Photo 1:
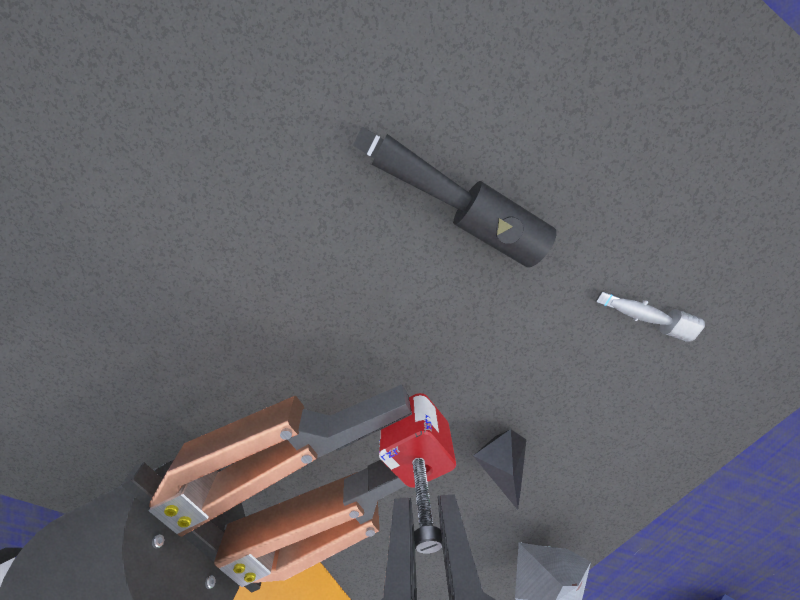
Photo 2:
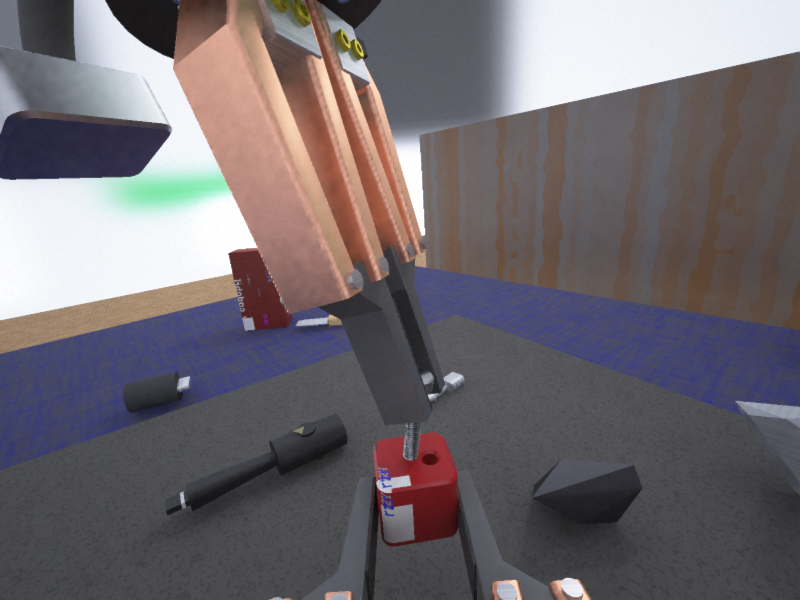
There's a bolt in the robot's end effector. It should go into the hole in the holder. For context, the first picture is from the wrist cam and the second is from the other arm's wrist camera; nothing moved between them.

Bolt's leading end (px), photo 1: (418, 461)
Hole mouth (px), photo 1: (424, 470)
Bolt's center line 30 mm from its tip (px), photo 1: (428, 543)
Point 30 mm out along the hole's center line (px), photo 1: (430, 547)
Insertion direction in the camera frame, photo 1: [-0.02, -0.43, 0.90]
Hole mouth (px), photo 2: (429, 457)
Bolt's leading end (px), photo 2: (410, 455)
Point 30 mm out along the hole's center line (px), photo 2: (427, 378)
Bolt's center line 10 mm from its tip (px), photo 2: (412, 431)
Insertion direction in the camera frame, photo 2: [0.05, 0.95, 0.31]
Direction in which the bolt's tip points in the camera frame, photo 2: [-0.08, 0.95, 0.31]
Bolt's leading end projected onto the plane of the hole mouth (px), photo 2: (410, 457)
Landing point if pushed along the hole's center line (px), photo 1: (418, 460)
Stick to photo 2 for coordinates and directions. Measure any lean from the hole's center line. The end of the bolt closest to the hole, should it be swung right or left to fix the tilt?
It should be swung right.
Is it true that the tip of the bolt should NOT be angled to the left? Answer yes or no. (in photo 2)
yes
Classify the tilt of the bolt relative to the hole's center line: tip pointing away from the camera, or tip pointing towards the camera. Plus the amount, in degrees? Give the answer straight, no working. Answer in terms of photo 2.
0°
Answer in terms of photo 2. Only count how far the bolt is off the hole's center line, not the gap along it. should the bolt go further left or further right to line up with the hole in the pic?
further right
